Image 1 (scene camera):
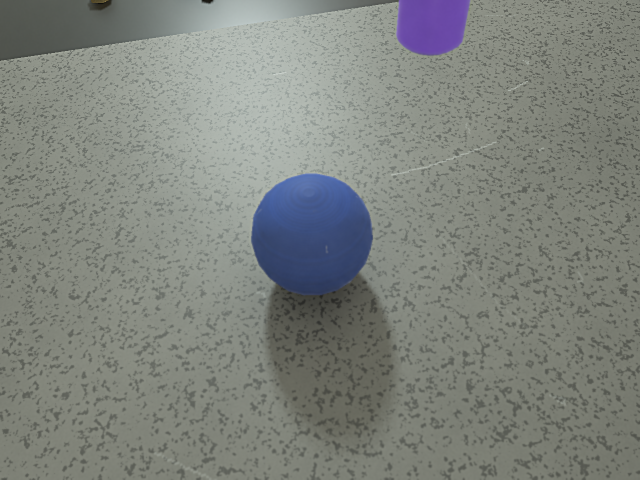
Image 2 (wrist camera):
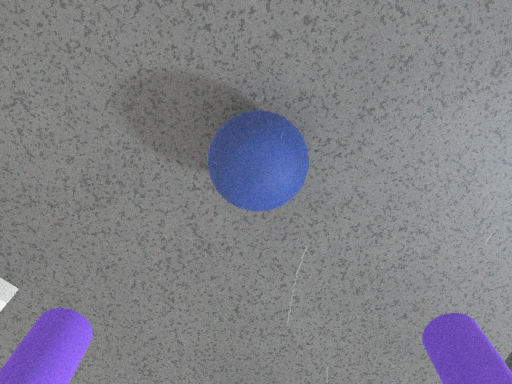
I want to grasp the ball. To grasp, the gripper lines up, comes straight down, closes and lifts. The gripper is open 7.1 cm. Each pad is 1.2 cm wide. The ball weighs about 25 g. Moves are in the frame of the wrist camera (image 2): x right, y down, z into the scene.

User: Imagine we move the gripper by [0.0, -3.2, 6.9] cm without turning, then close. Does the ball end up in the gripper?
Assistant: No

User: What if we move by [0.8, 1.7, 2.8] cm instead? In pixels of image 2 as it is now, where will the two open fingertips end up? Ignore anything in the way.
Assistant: [160, 354] and [407, 357]

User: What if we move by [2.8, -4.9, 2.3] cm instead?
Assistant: [230, 119] and [490, 122]
